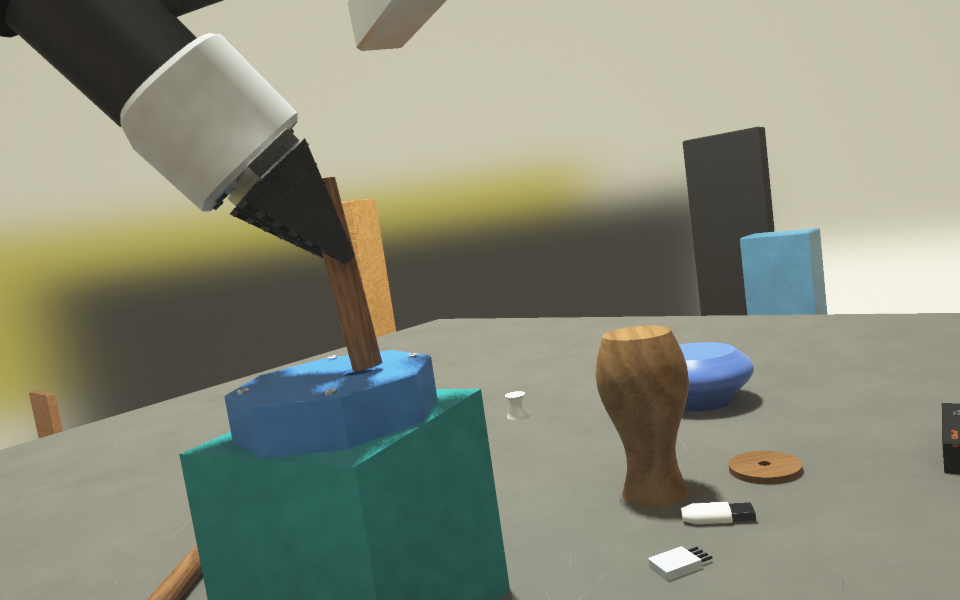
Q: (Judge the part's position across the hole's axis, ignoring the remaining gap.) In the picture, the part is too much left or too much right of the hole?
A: Too much right
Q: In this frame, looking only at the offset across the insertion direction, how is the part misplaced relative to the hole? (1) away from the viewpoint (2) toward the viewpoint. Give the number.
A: 2
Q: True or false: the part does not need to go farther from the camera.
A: False
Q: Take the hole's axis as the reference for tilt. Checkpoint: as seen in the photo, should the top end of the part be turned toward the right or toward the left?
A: right
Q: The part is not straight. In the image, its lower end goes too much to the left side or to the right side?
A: right
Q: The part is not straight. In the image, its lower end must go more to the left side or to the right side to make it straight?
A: left
